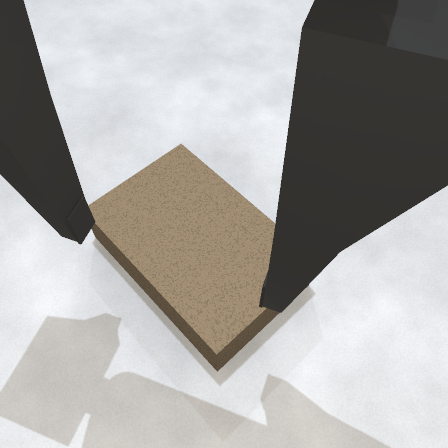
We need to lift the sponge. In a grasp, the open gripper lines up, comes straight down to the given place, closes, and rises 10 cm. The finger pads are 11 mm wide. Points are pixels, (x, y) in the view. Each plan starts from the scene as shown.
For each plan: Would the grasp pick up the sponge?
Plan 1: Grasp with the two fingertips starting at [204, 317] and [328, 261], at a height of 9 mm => No.
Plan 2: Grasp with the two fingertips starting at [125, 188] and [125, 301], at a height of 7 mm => No.
